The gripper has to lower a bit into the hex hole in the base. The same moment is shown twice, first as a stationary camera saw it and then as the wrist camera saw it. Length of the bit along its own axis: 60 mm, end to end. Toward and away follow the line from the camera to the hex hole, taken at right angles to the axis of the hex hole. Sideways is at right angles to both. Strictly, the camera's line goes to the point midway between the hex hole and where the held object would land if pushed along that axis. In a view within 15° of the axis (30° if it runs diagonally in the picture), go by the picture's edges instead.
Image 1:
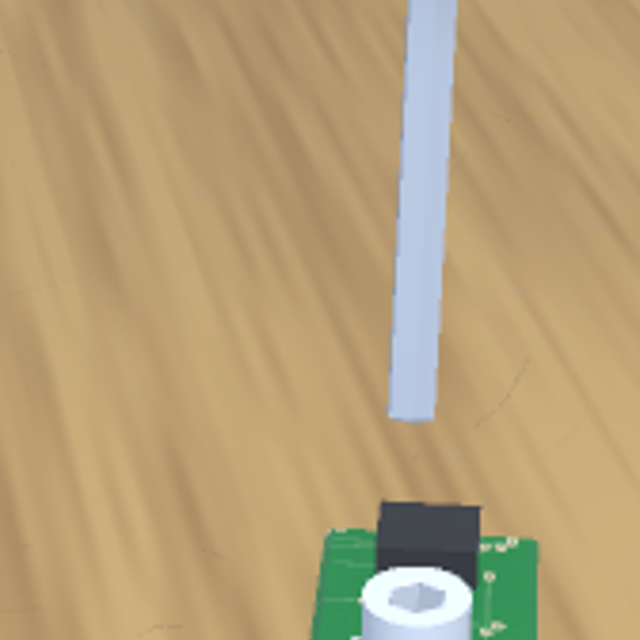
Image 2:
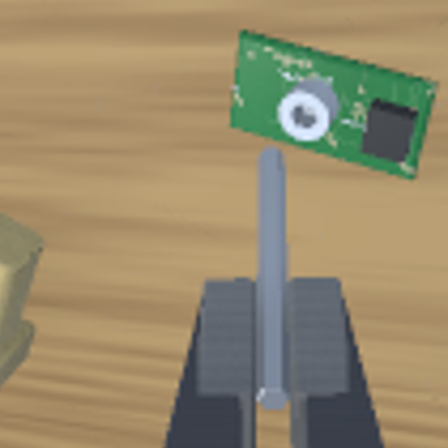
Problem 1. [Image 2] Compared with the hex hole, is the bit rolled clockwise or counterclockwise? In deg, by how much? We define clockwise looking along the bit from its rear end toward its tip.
Unclear from this view: somewhere between 7° clockwise and 20° counterclockwise. I'd look again from closer, or from another side.

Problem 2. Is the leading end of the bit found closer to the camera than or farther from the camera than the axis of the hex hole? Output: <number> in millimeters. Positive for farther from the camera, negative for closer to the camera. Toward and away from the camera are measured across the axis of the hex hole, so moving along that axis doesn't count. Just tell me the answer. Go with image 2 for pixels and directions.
-0.9
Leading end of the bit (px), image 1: (410, 419)
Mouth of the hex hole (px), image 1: (417, 595)
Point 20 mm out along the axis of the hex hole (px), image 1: (421, 411)
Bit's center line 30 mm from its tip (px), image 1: (428, 79)
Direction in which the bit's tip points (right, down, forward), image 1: [-0.08, 0.95, 0.29]
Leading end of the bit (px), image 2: (271, 156)
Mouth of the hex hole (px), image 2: (303, 116)
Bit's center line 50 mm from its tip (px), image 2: (273, 347)
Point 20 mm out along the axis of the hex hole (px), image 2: (269, 163)
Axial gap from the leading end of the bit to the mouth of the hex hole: 19.1 mm
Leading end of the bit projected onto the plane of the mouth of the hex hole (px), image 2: (304, 112)
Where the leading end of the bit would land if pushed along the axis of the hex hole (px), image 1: (406, 595)

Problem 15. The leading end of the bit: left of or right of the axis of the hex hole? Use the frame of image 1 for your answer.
Left
